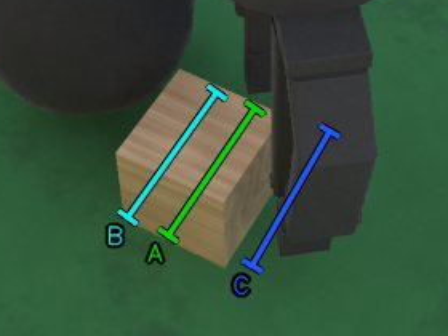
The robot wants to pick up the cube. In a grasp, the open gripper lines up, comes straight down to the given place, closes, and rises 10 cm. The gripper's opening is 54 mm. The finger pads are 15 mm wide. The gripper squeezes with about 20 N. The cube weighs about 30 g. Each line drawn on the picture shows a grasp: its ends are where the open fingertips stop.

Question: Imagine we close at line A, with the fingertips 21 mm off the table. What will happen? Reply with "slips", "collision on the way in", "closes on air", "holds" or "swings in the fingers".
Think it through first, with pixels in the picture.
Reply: Open fingertips: [168, 235] and [254, 108]
Way in: clear.
The fingers overlap it by 16 mm from their tips.
Width at the pads: 36 mm
Once gripped, the pads press on it head-on.
Weight: about 30 g
Center of mass: [201, 168], 4 mm horizontally from the middle of where it's gripped
The pads can hold that.
Answer: holds
